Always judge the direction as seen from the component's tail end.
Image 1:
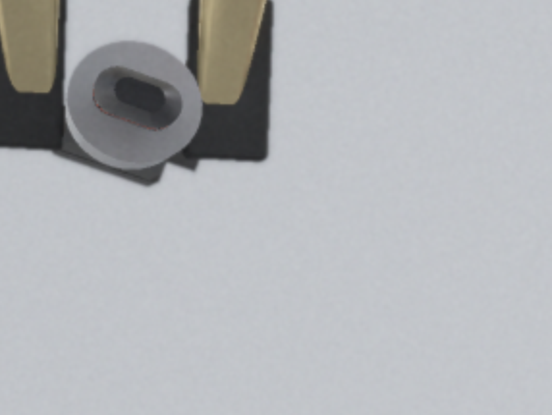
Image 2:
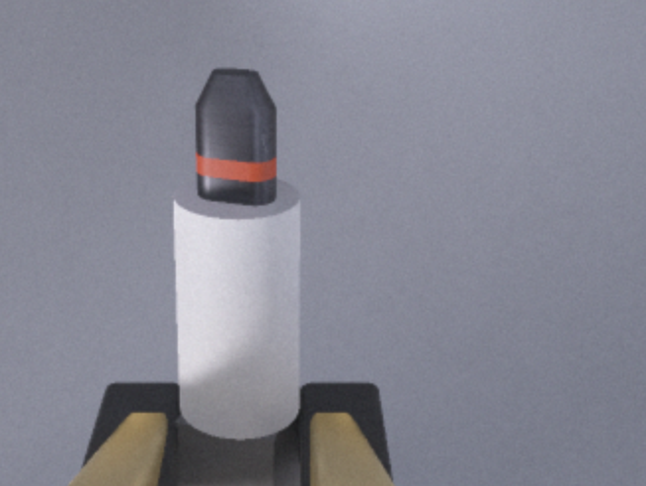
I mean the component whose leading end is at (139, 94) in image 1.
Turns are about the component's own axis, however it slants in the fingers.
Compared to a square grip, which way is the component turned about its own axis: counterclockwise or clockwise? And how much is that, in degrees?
17° counterclockwise
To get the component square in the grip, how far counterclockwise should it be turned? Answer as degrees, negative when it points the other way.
-17
